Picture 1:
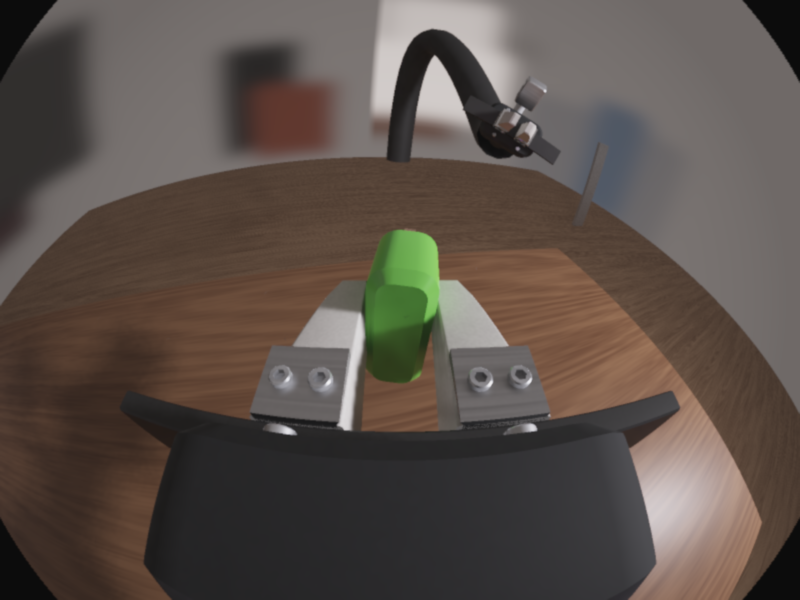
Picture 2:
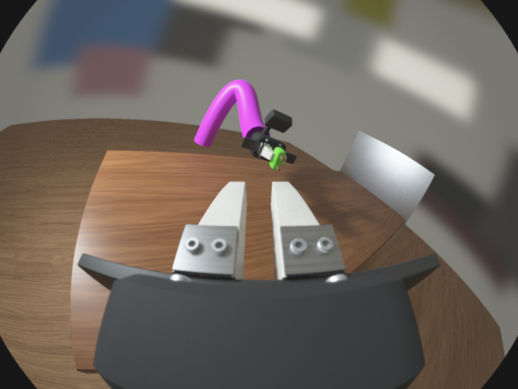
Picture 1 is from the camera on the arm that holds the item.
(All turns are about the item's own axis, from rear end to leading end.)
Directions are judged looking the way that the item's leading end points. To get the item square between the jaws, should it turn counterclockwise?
yes
